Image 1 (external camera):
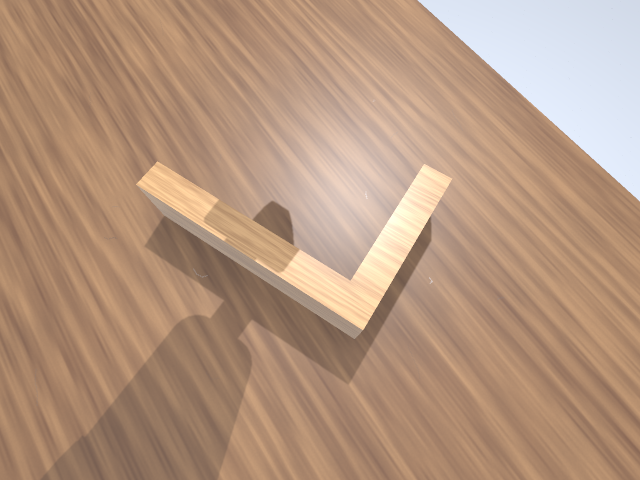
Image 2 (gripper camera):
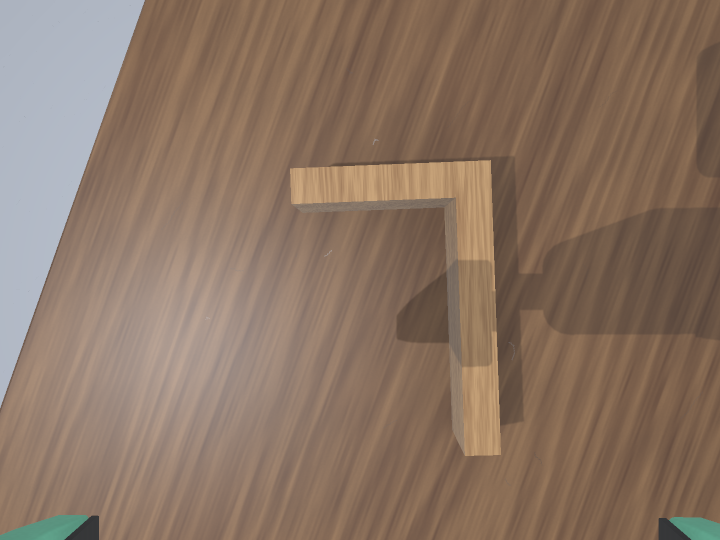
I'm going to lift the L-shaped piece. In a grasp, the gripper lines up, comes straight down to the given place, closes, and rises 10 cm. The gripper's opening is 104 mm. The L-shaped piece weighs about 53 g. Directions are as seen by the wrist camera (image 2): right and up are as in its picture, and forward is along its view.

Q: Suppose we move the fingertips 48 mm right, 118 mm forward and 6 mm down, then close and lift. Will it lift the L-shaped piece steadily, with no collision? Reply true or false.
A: true
